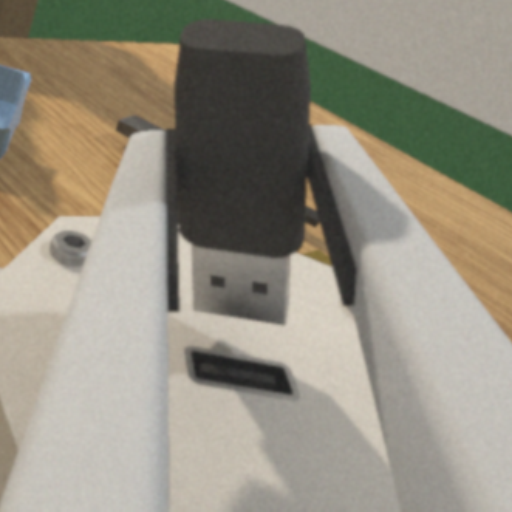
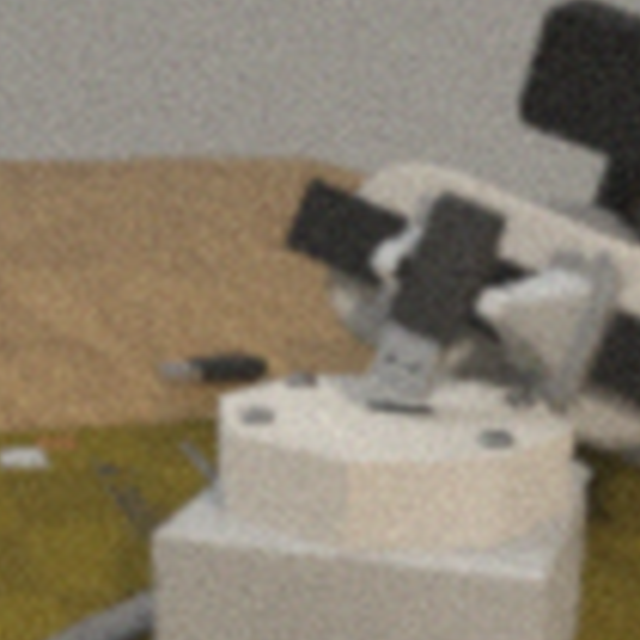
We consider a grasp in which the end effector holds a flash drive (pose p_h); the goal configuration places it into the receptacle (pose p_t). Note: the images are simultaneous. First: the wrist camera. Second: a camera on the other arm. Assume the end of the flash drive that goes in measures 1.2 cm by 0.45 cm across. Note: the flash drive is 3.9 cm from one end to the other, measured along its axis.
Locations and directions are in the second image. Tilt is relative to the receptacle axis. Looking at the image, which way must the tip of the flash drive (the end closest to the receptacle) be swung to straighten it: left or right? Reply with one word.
right
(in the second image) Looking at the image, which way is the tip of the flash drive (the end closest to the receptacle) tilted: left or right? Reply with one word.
left
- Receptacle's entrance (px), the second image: [401, 409]
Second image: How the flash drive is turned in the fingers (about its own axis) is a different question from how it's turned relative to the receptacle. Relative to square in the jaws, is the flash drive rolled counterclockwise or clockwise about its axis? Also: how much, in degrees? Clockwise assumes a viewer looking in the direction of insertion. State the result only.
14 degrees clockwise
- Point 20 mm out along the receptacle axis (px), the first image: [289, 224]
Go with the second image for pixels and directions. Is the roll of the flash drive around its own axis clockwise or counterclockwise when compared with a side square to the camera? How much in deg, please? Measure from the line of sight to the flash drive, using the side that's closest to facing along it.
Unclear from this view: probably between 43 degrees clockwise and 3 degrees counterclockwise. I'd look again from closer, or from another side.
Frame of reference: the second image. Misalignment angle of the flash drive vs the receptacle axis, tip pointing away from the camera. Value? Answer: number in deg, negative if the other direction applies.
-7
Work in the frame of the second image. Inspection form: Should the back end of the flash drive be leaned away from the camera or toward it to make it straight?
The back end should be leaned 7° toward the camera.
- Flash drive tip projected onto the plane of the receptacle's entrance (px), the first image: [230, 339]
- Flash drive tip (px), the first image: [241, 306]
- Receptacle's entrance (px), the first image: [241, 372]
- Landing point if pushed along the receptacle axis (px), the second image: [395, 416]
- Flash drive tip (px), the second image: [396, 392]
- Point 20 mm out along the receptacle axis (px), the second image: [405, 307]
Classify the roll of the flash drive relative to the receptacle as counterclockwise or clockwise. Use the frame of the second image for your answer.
Clockwise
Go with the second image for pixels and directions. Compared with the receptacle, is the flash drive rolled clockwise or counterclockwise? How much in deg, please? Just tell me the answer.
18 degrees clockwise
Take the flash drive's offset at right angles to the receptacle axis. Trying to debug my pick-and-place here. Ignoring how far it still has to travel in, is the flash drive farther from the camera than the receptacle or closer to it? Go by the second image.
Closer
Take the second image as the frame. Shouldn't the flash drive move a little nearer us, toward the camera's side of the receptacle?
No
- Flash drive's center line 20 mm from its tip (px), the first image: [241, 177]
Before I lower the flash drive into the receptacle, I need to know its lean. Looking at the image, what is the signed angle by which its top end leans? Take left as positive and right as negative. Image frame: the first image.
13°
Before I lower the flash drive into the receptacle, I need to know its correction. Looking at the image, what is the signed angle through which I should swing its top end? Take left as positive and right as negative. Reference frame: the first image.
-13°
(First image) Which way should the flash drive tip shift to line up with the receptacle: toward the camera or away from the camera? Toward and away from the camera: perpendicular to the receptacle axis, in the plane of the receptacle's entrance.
Toward
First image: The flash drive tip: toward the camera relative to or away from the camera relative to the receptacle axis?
Away
